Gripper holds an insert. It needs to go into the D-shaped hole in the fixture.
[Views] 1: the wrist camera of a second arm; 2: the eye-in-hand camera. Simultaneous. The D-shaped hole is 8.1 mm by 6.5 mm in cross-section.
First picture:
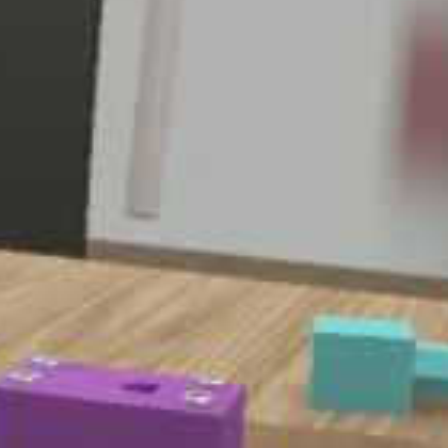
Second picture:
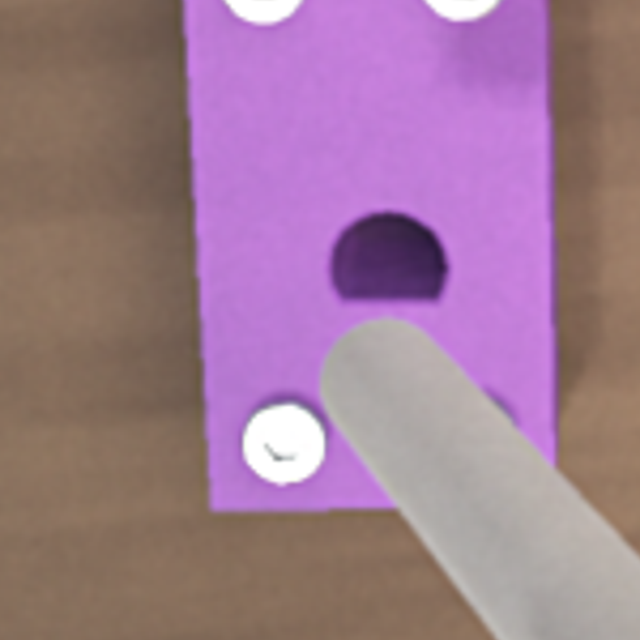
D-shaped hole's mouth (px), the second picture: (388, 269)
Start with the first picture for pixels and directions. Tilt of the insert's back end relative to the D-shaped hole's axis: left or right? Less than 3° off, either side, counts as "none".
none
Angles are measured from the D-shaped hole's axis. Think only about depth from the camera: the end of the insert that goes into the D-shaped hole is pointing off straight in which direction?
Toward the camera
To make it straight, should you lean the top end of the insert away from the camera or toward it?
toward
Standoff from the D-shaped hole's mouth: 31.8 mm
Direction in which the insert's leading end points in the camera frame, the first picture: [-0.07, 0.99, -0.13]
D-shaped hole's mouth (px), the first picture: (143, 386)
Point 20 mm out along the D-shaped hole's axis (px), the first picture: (149, 282)
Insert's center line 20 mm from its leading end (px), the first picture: (154, 110)
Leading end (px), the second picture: (383, 380)
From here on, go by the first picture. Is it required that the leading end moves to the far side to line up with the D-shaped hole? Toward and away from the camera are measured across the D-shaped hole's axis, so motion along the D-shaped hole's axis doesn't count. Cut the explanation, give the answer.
No
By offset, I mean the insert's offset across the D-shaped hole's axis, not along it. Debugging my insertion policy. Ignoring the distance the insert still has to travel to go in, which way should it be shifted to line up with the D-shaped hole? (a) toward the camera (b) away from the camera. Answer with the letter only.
a
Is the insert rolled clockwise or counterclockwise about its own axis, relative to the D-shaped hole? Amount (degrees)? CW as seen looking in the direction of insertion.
0°
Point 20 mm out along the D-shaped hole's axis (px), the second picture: (366, 357)
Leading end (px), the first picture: (143, 216)
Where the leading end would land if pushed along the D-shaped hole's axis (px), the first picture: (134, 382)
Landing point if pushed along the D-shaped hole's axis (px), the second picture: (415, 236)
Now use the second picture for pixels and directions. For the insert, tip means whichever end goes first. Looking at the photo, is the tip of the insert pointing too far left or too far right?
It's pointing too far left.
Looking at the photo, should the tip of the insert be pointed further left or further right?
It should be pointed further right.
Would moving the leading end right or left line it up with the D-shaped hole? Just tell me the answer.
Left
